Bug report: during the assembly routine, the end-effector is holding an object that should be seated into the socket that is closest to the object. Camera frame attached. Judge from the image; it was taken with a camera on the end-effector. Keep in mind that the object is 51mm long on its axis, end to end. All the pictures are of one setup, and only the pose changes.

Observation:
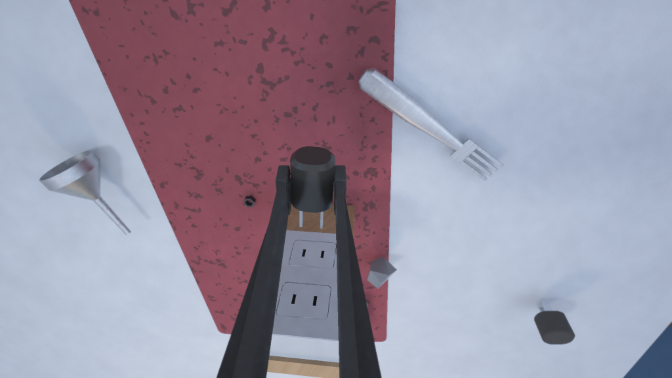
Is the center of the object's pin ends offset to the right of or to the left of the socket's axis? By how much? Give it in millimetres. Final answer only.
0.4 mm left
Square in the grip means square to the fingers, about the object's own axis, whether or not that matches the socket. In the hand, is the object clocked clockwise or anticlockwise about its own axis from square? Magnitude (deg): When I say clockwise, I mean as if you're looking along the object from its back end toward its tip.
3° clockwise
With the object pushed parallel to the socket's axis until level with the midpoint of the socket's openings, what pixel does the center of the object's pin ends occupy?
(312,255)
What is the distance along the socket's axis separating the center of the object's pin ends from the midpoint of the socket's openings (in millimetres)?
27.7

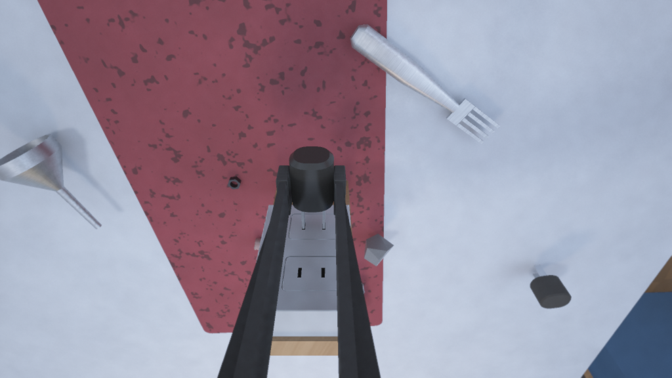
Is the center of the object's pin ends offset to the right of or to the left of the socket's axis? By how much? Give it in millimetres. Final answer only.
0.0 mm
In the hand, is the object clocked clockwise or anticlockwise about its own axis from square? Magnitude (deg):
0°
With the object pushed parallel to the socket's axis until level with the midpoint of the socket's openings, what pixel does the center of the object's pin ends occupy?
(313,225)
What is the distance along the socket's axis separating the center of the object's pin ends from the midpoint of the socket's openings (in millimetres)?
0.1

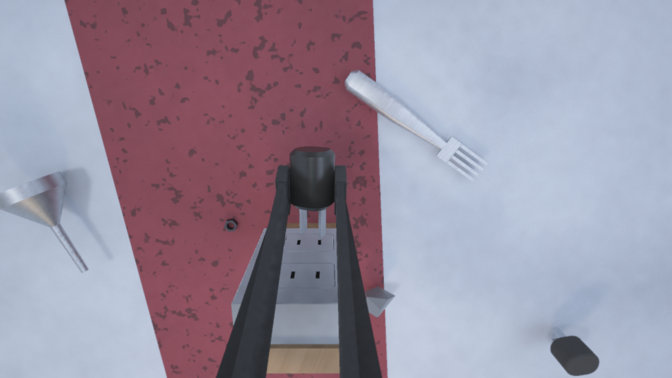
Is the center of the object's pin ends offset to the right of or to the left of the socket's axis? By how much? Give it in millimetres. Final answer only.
2.2 mm right
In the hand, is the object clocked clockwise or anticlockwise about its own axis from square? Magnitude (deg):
26° clockwise
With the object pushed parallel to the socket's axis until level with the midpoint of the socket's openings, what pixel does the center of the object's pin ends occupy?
(312,244)
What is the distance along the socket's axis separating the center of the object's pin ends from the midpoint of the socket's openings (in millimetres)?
6.4

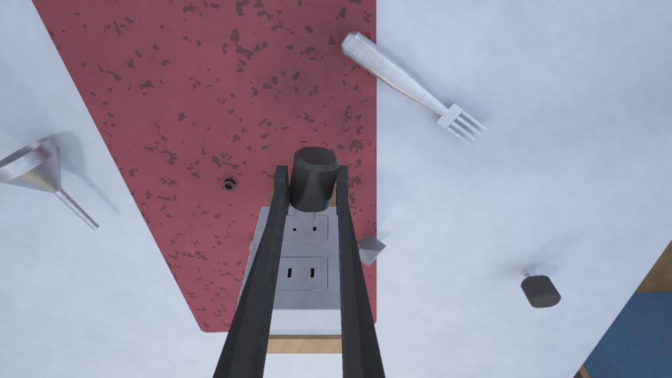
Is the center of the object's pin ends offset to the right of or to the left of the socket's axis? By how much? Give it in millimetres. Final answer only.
0.5 mm left
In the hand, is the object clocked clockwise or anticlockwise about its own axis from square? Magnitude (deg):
16° anticlockwise
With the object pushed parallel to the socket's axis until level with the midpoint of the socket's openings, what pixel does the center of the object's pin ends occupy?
(304,230)
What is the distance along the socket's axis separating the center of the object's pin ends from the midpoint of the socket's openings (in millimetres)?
5.2

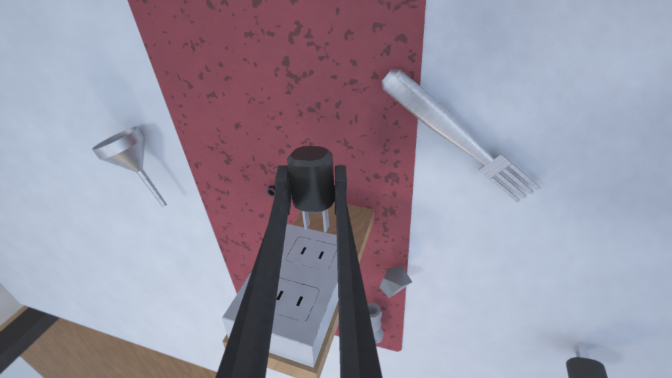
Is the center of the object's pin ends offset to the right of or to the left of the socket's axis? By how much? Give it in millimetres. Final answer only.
3.7 mm right
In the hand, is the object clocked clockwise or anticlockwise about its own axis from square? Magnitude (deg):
16° clockwise
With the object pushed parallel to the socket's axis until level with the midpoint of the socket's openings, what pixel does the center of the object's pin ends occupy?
(318,256)
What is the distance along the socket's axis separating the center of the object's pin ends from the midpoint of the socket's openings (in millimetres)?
25.6

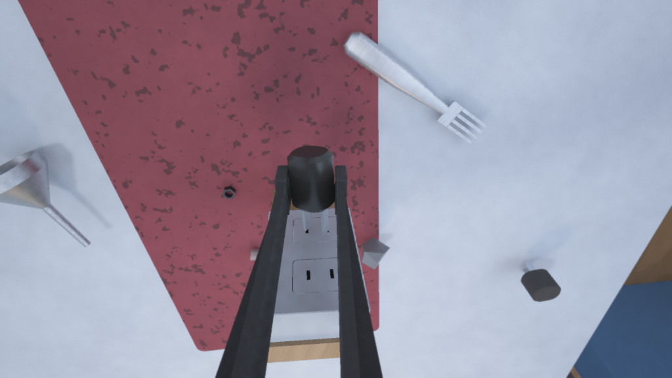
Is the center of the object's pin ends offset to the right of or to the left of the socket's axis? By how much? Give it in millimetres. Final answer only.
0.3 mm left
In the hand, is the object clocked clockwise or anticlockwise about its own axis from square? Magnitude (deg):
27° clockwise
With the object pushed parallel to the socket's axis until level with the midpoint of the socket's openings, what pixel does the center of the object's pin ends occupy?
(316,234)
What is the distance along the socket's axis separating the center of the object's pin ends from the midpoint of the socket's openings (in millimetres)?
3.1

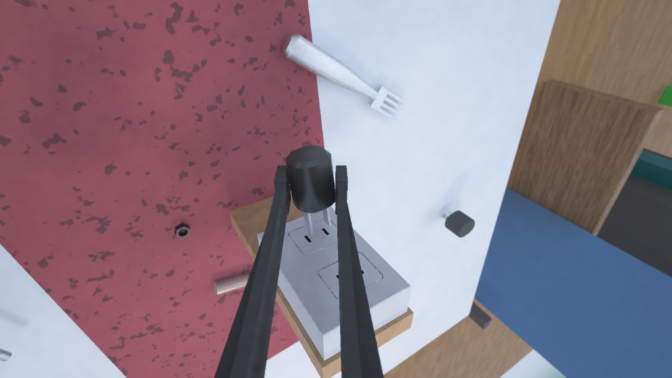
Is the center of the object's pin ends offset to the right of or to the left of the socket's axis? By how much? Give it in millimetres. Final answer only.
1.6 mm right
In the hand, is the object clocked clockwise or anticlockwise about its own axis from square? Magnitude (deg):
31° anticlockwise
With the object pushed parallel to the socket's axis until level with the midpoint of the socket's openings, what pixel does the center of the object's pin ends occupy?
(319,234)
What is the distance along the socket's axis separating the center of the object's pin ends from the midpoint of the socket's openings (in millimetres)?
5.5

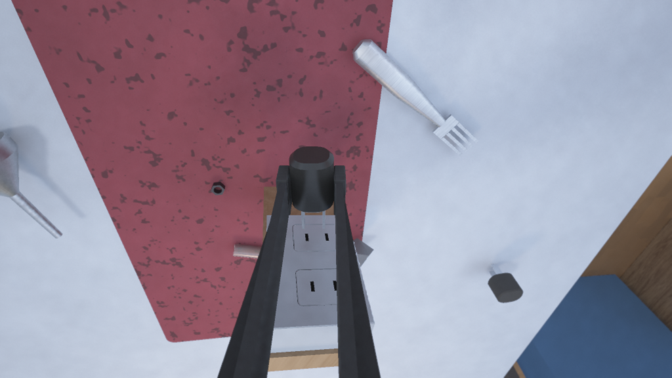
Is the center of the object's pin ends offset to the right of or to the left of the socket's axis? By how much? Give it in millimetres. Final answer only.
2.8 mm left
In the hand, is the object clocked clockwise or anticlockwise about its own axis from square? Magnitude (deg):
0°
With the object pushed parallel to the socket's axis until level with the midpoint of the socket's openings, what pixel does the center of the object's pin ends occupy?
(312,233)
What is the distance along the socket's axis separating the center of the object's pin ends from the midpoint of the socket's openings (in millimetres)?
6.5
